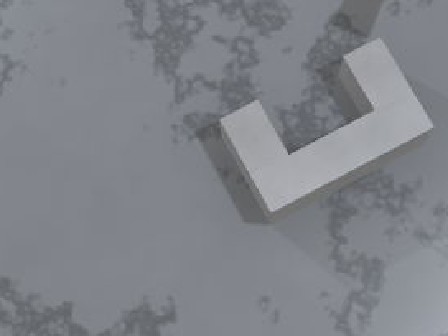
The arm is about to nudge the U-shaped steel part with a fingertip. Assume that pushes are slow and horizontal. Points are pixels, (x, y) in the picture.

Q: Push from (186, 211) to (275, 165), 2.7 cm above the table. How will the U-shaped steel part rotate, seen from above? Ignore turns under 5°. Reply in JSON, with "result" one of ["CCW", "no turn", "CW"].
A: {"result": "no turn"}

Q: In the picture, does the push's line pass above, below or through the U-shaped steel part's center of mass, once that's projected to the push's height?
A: Through it

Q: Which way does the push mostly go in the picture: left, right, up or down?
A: right
